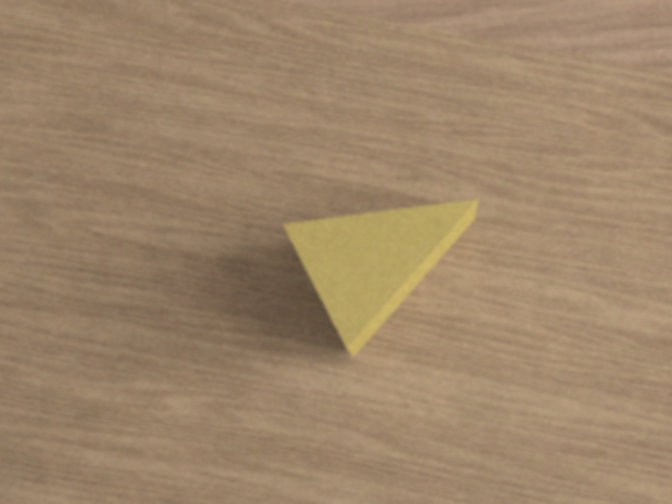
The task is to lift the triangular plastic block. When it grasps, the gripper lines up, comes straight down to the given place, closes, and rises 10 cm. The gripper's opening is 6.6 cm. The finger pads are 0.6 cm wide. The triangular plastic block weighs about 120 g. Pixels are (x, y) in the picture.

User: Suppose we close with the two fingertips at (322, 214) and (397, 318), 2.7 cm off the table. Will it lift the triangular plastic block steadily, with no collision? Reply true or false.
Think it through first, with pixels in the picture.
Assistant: Way in: clear.
The fingers overlap it by 1.5 cm from their tips.
Width at the pads: 5.4 cm
Once gripped, the pads press on it about 20° from head-on.
Weight: about 120 g
Center of mass: (372, 264), 0.7 cm horizontally from the middle of where it's gripped
The pads can hold that.
Answer: true
